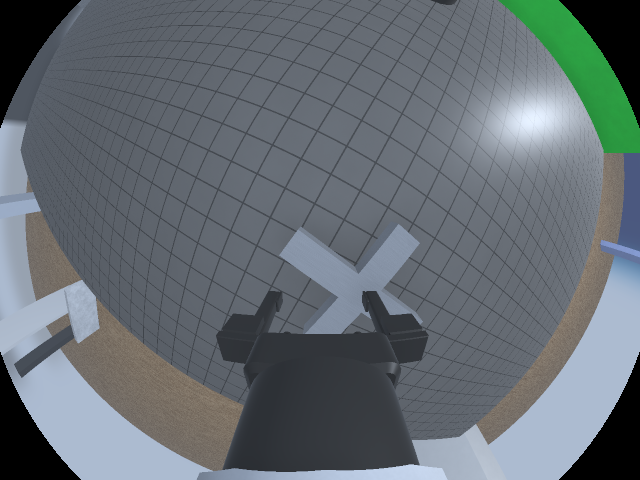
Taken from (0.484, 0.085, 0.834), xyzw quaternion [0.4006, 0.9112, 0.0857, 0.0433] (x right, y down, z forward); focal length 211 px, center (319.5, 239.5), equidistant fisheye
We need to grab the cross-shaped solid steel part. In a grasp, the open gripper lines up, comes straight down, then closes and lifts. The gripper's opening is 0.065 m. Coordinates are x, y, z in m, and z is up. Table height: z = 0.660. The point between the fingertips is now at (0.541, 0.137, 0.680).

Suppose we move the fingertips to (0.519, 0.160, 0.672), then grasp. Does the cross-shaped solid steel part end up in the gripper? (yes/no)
yes

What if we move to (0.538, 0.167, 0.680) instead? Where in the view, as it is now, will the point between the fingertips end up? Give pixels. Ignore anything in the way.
(350, 315)

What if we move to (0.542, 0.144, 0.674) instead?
(326, 299)

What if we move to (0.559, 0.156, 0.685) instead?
(324, 327)
